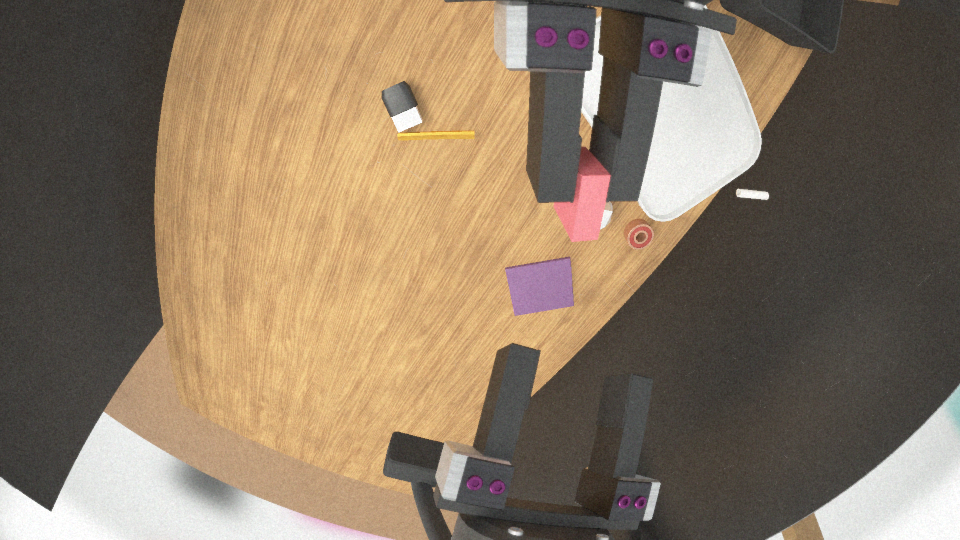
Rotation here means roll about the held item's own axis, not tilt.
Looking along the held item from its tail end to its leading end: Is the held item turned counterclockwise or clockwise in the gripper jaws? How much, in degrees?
Counterclockwise, 4°

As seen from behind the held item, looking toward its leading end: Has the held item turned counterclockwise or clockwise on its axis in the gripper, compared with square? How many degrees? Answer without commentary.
Counterclockwise, 4°

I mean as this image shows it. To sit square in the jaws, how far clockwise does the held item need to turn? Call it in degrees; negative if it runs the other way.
4

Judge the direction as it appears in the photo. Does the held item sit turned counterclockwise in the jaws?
Yes
